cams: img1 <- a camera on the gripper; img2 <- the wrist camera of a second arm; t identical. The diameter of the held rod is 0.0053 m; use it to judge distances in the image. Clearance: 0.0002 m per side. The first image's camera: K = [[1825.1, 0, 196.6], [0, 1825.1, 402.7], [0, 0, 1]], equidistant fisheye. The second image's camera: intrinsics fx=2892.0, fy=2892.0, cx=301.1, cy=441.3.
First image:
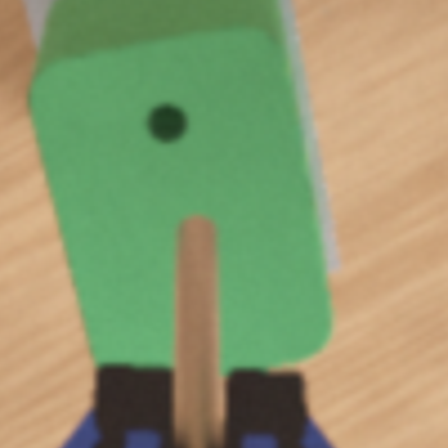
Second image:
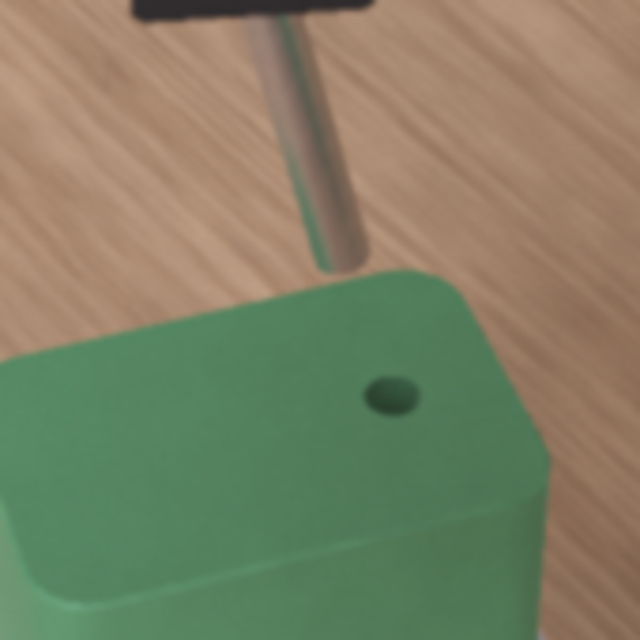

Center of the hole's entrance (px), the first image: (167,123)
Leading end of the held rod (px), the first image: (196,232)
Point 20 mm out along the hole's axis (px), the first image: (164,184)
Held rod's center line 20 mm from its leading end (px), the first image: (196,338)
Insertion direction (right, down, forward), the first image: [0.00, -0.51, 0.86]
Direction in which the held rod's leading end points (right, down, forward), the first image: [0.00, -0.69, 0.73]
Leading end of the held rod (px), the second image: (342,254)
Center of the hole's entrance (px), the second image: (392,395)
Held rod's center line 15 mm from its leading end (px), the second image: (306,132)
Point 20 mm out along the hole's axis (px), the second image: (395,241)
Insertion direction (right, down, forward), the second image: [0.01, 0.70, 0.71]
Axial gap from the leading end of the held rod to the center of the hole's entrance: 22.5 mm
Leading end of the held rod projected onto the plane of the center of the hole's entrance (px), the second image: (342,429)
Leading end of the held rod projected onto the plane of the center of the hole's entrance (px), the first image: (196,161)
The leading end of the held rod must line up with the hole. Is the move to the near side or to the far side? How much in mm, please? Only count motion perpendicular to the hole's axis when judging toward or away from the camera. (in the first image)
5.4 mm to the near side
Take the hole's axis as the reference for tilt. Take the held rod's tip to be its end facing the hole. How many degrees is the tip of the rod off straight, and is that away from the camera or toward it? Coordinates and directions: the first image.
12°, toward the camera
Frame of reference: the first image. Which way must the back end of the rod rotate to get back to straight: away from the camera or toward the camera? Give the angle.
Toward the camera, 12°
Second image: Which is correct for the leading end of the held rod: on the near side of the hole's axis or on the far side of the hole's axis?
Near side
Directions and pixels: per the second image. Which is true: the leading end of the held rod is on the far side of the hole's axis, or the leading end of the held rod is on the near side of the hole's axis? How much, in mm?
4.7 mm to the near side
